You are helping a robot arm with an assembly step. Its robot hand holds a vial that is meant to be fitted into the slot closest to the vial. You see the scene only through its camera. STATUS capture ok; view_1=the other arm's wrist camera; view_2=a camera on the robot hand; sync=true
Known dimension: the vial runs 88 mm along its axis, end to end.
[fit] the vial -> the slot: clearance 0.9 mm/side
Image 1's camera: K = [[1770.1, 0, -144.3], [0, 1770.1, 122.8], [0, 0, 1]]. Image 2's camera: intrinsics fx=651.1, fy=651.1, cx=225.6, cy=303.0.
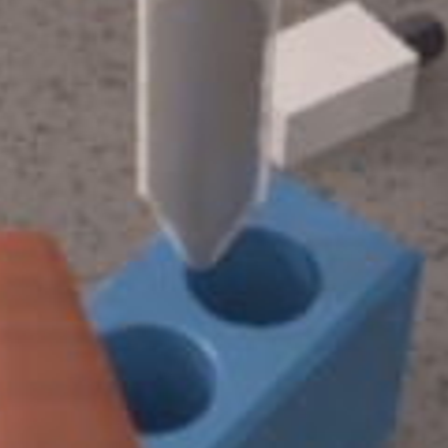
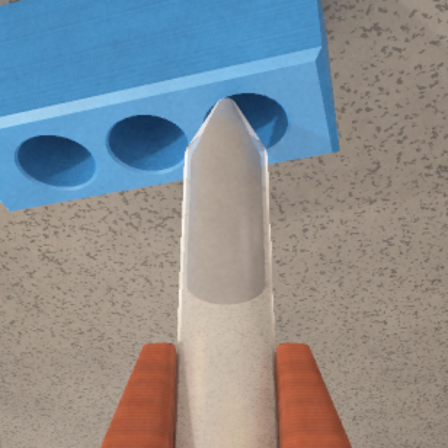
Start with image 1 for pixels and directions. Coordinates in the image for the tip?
(199, 258)

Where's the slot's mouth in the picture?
(254, 273)

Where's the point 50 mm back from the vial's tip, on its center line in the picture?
(209, 13)

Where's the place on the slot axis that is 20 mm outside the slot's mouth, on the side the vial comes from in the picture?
(261, 183)

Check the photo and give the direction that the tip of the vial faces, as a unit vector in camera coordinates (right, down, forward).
[0.11, 0.71, 0.69]

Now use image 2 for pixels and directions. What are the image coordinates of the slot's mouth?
(246, 126)

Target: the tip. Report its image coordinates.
(226, 105)

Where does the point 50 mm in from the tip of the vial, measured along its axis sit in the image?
(226, 288)

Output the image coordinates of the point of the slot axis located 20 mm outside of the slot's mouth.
(248, 191)

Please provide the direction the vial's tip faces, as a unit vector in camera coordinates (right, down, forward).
[0.00, -0.87, 0.49]

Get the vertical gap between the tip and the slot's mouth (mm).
0.1 mm

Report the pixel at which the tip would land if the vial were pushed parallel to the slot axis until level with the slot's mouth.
(226, 105)

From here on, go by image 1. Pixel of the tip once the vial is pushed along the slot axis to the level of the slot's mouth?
(199, 259)

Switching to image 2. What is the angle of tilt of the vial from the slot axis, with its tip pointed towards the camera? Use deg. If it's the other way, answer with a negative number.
0

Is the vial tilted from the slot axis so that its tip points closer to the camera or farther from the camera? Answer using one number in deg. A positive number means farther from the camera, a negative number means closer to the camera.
0

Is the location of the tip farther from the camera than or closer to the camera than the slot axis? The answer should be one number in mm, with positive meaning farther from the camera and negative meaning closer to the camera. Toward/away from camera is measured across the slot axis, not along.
-7.2

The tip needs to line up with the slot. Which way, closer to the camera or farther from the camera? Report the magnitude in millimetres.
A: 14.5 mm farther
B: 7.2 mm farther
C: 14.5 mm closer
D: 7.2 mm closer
B
